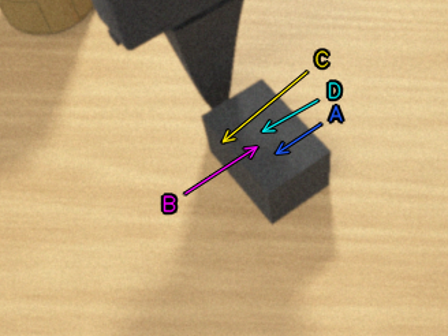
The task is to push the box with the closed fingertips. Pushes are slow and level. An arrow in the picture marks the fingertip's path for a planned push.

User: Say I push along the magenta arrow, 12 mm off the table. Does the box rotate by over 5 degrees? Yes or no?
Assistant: Yes
